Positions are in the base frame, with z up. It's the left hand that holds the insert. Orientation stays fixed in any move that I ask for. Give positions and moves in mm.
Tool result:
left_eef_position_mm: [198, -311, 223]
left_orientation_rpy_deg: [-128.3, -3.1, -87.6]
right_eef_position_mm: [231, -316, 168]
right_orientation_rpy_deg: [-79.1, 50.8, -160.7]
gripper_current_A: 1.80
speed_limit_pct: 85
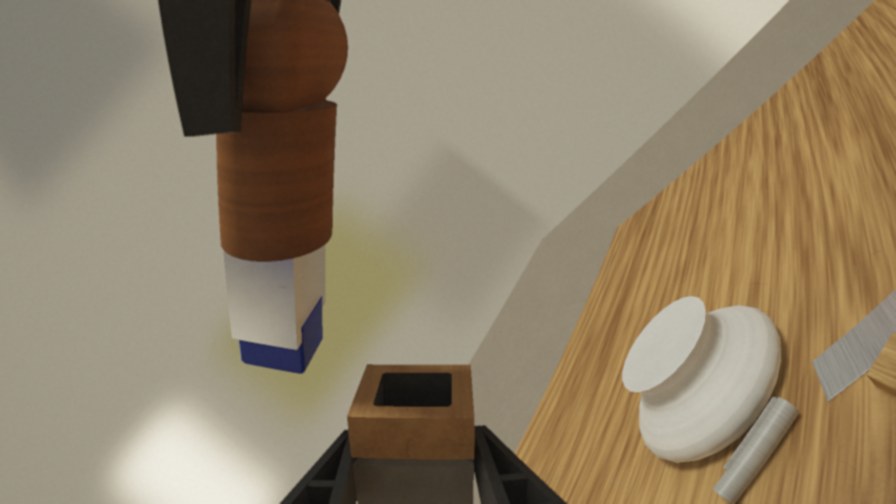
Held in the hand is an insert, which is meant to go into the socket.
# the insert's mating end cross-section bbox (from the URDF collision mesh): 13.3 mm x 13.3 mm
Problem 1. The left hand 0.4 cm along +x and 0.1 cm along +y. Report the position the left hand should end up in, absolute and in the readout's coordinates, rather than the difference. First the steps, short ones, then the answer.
Now at [198, -311, 223]
Move by [4, 1, 0]
x: 198 + 4 = 202
y: -311 + 1 = -310
z: 223 + 0 = 223
Final answer: [202, -310, 223]
